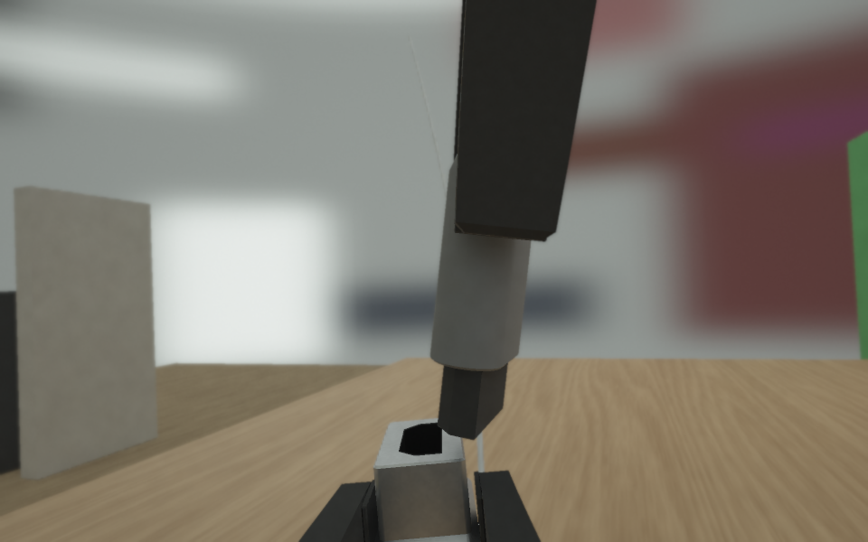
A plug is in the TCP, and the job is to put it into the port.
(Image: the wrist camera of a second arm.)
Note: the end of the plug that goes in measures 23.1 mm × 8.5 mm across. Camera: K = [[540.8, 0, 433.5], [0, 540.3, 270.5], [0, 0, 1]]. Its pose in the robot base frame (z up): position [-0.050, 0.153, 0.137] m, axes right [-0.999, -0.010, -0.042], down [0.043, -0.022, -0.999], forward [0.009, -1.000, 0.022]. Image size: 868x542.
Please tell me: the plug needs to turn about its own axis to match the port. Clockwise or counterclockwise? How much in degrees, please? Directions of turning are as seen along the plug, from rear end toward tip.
20° counterclockwise

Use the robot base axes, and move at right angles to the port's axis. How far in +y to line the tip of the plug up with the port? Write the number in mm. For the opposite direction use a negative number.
-6.9

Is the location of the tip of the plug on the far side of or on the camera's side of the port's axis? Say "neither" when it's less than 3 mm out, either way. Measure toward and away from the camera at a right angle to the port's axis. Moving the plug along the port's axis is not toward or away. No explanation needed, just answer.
camera's side

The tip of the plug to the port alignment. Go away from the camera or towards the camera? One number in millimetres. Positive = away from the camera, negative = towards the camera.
7.1

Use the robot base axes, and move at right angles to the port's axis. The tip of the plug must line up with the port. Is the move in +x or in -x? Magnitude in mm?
10.5 mm +x

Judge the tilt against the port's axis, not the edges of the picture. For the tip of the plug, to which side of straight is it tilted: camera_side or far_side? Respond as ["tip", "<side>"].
["tip", "far_side"]

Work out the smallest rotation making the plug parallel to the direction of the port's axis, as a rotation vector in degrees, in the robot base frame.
[4, 11, 0]

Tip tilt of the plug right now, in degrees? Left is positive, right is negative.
+11°

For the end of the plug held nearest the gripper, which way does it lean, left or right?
right

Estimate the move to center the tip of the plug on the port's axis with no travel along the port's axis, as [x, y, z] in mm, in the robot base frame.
[10.5, -6.9, -0.5]
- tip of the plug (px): [470, 419]
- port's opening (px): [421, 437]
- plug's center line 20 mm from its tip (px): [480, 322]
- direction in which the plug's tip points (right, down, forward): [-0.10, 0.99, 0.04]
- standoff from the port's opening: 4.8 mm
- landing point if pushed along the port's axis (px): [472, 443]
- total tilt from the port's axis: 12°
